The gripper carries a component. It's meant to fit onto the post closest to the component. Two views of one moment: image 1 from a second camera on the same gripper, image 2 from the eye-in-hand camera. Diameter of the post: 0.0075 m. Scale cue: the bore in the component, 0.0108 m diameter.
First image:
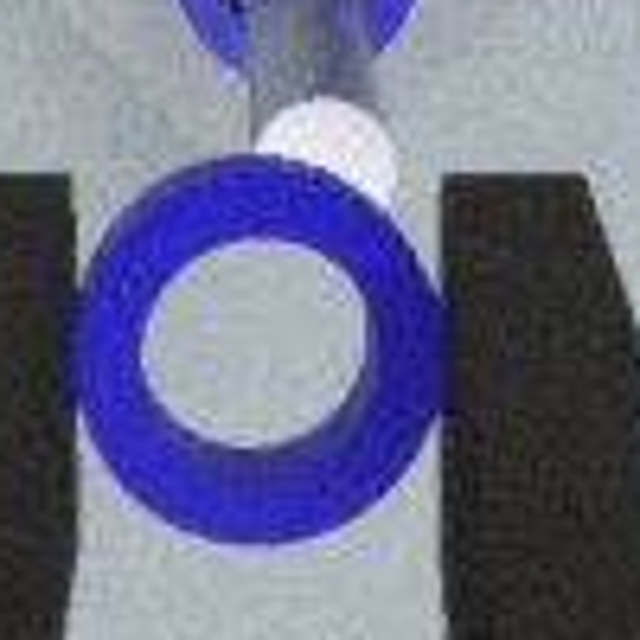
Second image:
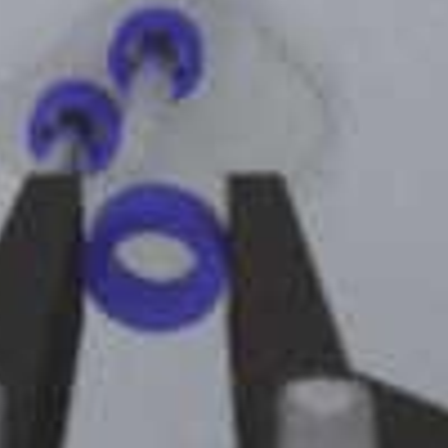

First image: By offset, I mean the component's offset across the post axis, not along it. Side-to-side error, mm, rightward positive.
-4.3 mm
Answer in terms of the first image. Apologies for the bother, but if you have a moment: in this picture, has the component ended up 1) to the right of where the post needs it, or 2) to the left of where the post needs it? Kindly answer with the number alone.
2
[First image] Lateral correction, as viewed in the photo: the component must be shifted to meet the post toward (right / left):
Right
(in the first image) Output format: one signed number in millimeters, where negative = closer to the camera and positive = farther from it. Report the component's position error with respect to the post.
2.5
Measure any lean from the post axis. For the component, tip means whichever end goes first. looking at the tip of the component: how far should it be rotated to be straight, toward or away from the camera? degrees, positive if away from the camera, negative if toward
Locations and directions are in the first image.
-6.5°
